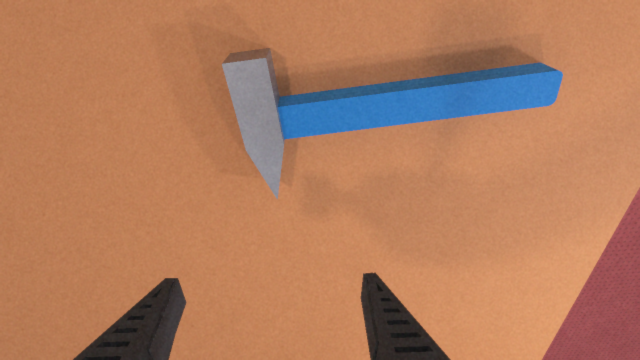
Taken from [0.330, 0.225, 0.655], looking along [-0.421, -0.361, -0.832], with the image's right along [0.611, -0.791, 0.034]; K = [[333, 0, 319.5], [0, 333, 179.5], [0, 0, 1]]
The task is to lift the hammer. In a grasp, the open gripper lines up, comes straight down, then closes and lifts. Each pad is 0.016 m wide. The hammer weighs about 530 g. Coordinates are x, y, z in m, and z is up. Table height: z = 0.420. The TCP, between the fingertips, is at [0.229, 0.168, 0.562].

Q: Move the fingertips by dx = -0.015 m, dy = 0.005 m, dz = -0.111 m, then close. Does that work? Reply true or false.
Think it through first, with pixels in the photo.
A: Open fingertips: [214, 167] and [320, 166]
Their height above the table: 0.031 m
Way in: clear.
Between the pads: nothing. They close 0.004 m short of it.
Answer: false
